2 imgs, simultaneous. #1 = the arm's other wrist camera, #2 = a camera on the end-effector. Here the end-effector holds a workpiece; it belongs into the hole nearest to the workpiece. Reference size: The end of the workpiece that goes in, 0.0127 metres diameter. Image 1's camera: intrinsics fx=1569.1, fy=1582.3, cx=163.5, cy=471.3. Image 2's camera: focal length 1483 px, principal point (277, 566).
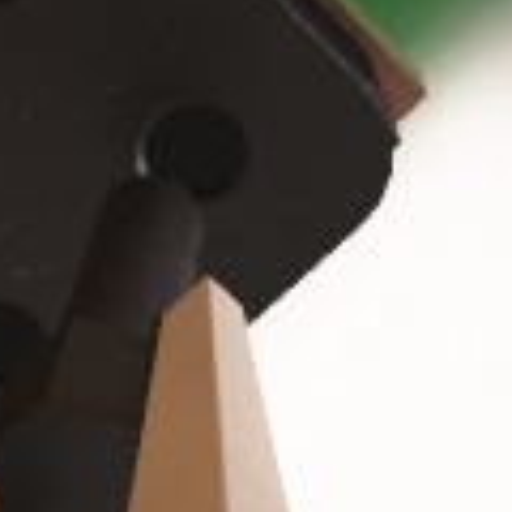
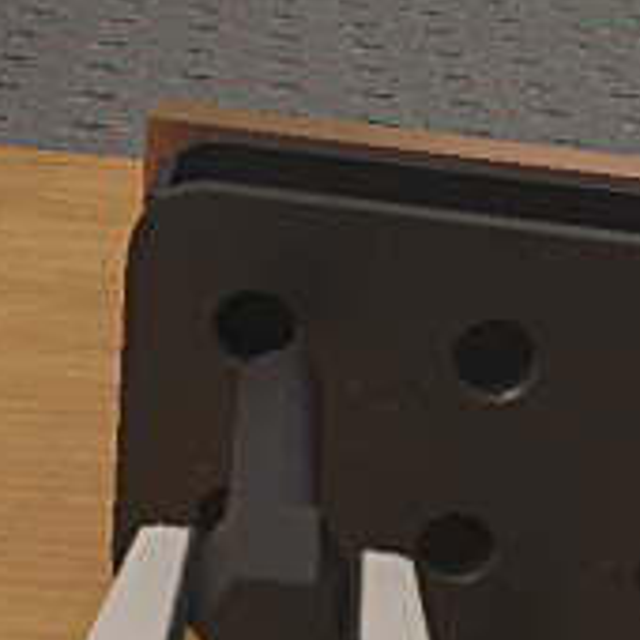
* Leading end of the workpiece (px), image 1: (150, 224)
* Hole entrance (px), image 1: (192, 156)
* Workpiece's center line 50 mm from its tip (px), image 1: (94, 432)
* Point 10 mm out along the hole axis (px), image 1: (190, 184)
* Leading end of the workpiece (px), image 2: (281, 387)
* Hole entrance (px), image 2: (255, 331)
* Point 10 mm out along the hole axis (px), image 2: (249, 359)
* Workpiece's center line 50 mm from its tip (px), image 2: (271, 582)
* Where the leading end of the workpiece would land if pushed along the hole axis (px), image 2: (287, 342)
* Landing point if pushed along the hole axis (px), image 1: (157, 178)
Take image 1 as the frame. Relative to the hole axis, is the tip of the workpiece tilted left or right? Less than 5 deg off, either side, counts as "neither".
neither
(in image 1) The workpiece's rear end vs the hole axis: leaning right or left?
Left
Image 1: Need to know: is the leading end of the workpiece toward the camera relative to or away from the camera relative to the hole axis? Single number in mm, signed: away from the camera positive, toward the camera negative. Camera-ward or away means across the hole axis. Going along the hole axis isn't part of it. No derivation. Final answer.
3.5
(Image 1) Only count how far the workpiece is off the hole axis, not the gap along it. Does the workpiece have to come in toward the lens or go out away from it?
in
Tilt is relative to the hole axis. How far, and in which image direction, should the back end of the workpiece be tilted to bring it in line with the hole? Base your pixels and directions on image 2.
3° to the left
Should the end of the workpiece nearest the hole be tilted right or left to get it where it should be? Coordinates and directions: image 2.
right
